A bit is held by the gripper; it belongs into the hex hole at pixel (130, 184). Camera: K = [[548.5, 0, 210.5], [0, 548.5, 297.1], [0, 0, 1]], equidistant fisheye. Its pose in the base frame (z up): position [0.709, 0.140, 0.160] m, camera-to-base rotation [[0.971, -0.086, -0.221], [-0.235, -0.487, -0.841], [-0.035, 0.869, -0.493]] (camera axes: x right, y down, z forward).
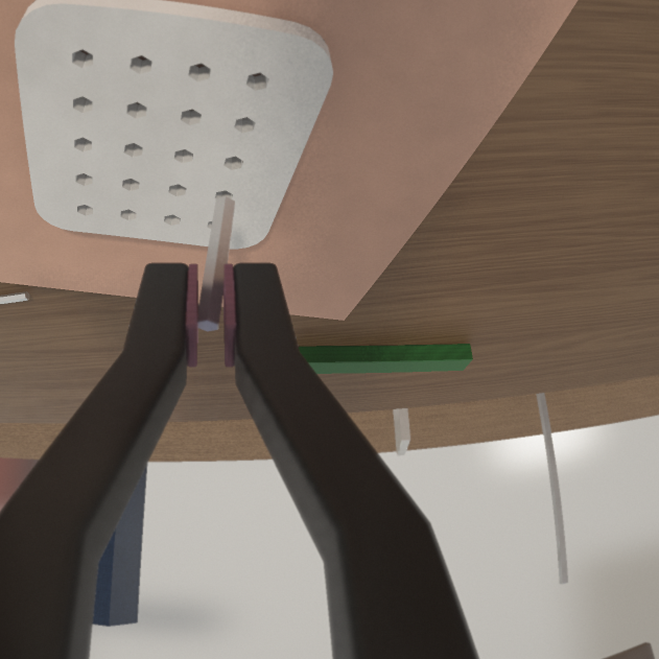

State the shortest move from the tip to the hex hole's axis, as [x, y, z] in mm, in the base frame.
[-33.0, -12.6, 0.0]
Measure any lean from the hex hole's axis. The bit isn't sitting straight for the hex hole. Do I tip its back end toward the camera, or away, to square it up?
Away
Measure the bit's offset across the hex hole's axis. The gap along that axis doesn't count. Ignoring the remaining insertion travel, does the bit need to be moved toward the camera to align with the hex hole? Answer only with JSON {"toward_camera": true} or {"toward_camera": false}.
{"toward_camera": false}
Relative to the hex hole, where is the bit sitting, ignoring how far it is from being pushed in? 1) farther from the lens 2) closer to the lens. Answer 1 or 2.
2
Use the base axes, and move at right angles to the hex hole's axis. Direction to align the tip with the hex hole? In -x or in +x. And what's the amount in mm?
-x, 33.0 mm
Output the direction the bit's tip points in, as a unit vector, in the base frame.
[0.08, -0.06, -1.00]
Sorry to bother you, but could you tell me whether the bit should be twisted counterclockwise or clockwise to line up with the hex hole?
Clockwise
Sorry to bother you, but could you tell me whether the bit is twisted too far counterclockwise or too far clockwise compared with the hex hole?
Counterclockwise
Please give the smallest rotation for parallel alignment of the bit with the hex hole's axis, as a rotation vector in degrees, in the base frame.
[4, 4, 0]
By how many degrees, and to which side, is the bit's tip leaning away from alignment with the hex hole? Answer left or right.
5 degrees, right
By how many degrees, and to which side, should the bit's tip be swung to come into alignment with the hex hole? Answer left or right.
5 degrees, left
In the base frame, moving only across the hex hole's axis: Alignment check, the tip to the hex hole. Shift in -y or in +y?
-y
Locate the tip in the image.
[225, 202]
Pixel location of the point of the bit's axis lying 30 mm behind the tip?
[210, 304]
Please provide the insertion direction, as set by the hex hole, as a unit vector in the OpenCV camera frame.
[0.04, -0.87, 0.49]
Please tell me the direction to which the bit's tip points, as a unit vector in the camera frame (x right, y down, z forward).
[0.12, -0.84, 0.53]
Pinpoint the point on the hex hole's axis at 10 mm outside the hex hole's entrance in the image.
[126, 210]
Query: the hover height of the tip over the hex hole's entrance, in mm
22.9 mm
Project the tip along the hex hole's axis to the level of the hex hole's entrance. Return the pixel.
[227, 139]
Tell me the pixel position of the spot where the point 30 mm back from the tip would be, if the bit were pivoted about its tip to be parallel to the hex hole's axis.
[222, 308]
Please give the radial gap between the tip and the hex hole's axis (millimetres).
35.3 mm
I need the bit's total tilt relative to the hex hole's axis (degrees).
6°
